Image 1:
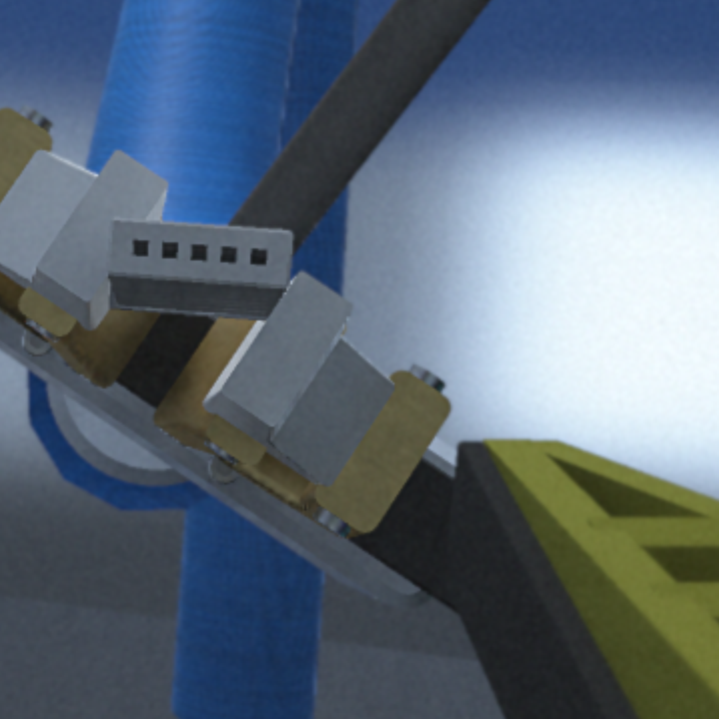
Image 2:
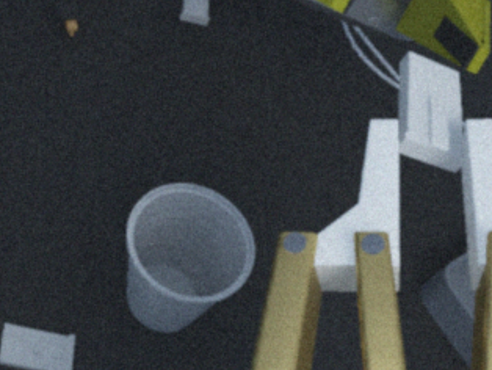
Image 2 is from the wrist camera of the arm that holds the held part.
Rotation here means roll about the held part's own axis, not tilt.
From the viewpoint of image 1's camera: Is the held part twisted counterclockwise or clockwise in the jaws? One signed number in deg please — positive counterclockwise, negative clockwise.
29

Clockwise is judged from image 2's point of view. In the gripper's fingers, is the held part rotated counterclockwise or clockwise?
clockwise

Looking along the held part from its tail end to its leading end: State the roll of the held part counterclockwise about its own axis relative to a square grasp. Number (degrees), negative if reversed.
-29

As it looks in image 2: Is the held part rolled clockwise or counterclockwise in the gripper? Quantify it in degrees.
clockwise, 29°
